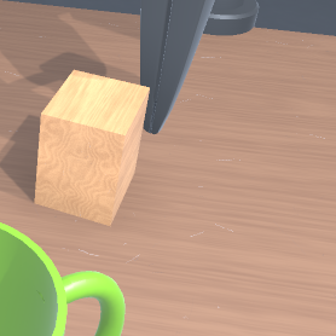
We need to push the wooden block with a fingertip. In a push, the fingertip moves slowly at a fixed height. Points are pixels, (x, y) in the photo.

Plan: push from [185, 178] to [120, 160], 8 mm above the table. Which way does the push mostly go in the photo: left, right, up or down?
left

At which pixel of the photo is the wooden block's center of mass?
[91, 146]

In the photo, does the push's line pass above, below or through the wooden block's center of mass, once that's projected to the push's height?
Above it

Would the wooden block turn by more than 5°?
Yes
